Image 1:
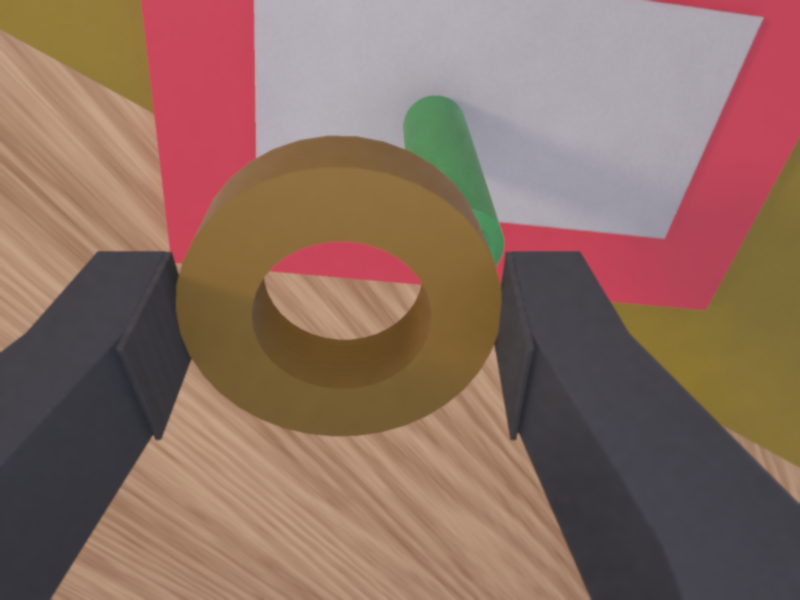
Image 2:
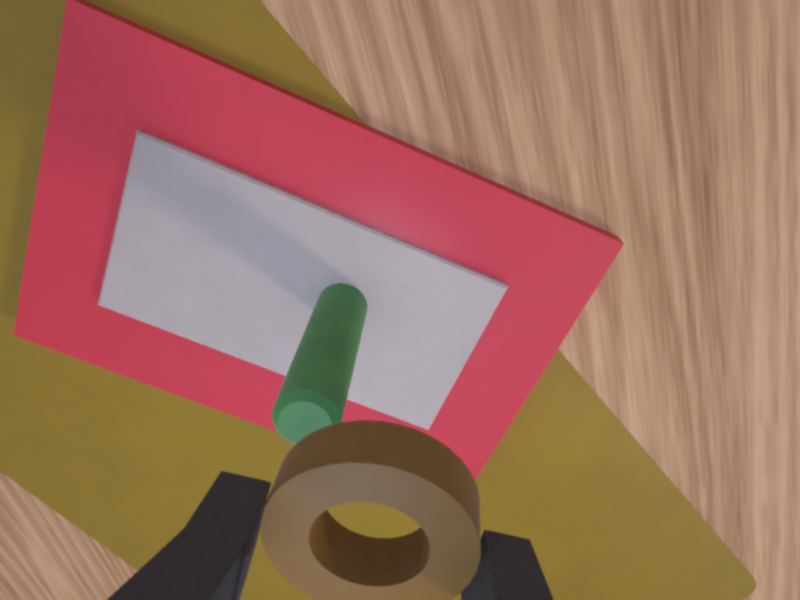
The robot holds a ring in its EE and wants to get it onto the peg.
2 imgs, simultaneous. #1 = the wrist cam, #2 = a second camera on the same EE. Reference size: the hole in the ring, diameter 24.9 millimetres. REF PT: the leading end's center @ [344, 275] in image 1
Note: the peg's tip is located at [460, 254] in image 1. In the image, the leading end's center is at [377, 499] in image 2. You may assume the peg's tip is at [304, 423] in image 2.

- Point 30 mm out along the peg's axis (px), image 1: [483, 369]
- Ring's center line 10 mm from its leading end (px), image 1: [342, 311]
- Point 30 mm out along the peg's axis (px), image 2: [273, 521]
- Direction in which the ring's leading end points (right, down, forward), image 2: [0.10, -0.47, 0.88]
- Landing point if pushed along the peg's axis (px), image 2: [382, 459]
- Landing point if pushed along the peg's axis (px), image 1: [347, 233]
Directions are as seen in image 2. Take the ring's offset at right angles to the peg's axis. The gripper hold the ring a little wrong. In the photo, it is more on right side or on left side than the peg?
Right side
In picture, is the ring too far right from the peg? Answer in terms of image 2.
Yes
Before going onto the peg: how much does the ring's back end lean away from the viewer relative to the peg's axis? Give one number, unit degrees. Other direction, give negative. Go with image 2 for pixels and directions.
4
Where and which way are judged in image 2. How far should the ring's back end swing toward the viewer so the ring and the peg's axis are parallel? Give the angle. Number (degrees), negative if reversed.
4
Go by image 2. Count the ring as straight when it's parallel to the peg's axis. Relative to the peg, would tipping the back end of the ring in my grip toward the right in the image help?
Yes
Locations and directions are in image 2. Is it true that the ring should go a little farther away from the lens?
No
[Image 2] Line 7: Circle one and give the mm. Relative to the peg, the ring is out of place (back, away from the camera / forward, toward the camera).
Back, away from the camera, 5.9 mm
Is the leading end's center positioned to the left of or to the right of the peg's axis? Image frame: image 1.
Left
